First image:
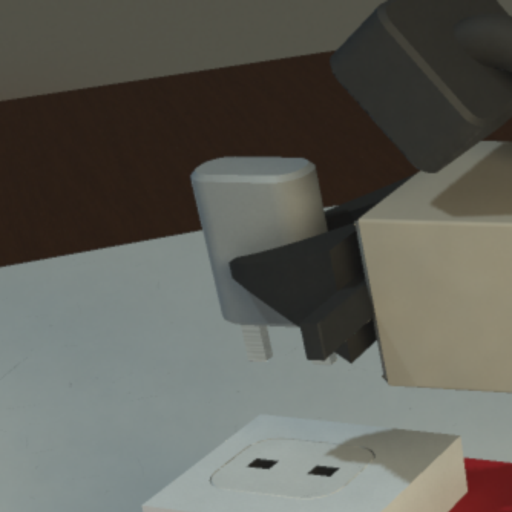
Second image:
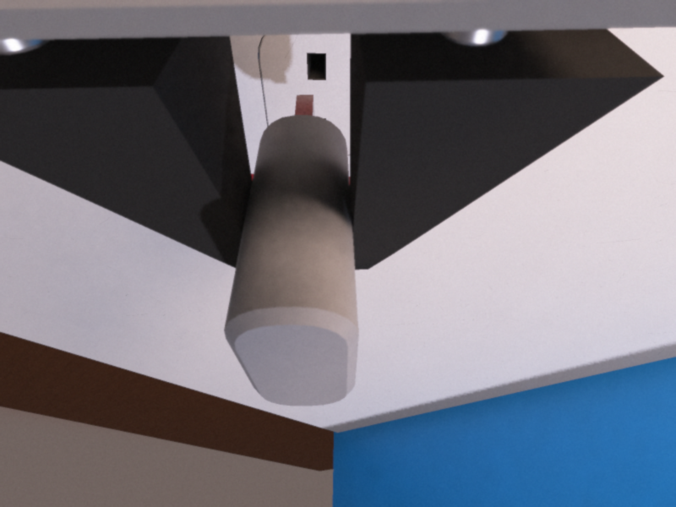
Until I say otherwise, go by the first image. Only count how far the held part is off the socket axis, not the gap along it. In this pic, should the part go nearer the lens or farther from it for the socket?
Farther
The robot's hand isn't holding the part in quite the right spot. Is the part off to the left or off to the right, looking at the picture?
It's off to the right.
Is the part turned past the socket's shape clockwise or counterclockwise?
counterclockwise
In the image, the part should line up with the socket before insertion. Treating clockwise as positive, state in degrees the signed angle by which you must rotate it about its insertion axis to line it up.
+2°
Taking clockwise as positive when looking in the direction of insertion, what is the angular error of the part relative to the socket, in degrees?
-2°
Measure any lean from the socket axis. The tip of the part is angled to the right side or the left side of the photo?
It is angled to the right side.
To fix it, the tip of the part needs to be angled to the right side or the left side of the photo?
It needs to be angled to the left side.
